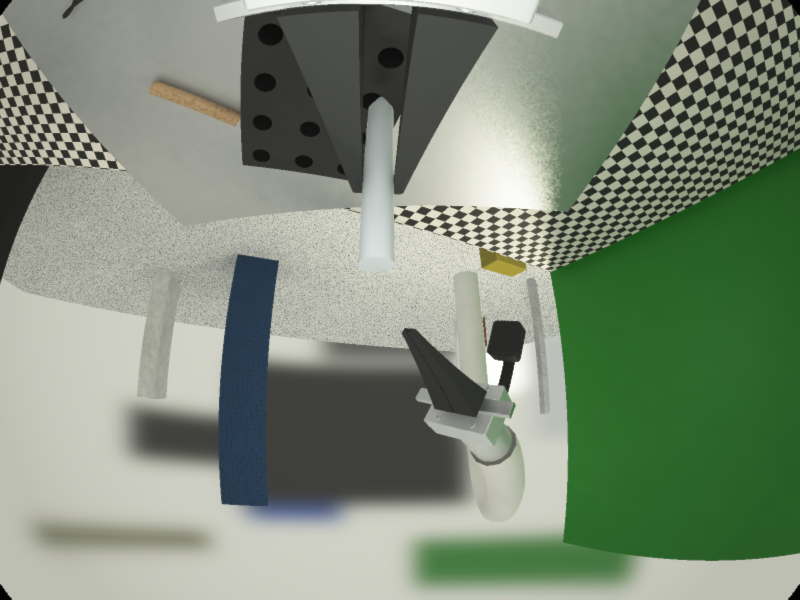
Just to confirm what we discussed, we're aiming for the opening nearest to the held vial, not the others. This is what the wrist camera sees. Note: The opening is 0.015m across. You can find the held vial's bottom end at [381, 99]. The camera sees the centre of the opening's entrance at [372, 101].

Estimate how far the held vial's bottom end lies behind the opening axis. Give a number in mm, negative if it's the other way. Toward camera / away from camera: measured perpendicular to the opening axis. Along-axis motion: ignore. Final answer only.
-9.9
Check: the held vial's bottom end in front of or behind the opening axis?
in front
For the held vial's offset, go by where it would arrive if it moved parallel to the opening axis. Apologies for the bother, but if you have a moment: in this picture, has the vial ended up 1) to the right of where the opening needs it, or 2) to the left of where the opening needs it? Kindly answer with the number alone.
1
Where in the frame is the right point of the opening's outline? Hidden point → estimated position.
[383, 102]
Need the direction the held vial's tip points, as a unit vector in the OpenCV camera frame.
[-0.02, -0.95, 0.32]
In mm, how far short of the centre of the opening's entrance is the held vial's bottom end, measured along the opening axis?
10.9 mm
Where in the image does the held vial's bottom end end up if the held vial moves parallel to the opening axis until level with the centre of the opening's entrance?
[381, 90]
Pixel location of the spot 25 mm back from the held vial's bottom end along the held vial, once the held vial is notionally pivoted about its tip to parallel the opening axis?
[380, 123]
